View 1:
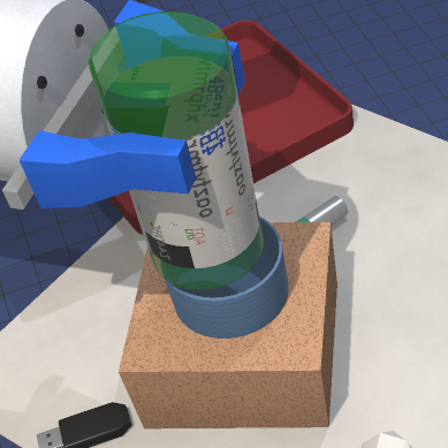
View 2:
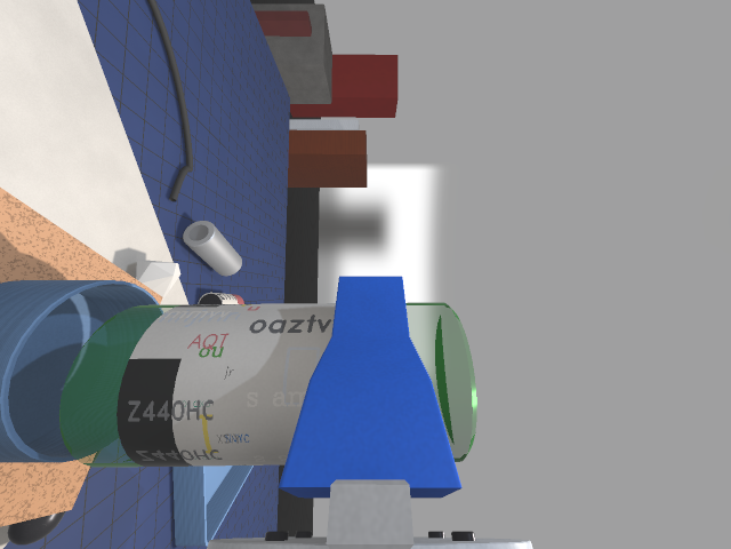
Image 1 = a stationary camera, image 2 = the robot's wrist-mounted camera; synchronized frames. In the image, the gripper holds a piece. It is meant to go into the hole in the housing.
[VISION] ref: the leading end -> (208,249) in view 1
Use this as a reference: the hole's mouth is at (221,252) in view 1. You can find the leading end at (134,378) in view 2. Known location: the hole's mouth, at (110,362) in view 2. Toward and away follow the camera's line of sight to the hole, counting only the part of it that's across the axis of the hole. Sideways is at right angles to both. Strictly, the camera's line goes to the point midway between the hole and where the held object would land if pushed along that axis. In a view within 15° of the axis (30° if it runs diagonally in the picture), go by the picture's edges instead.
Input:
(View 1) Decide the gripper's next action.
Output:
Move the piece 5.7 mm right and 2.8 mm farther from the camera. Then push it straight in.
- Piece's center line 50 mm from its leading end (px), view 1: (189,174)
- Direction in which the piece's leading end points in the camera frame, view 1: [-0.01, 0.63, 0.78]
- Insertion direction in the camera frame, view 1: [0.00, 0.63, 0.78]
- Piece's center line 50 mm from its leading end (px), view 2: (271,376)
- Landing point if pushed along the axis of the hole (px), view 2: (114,378)
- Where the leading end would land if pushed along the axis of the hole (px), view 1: (210,259)
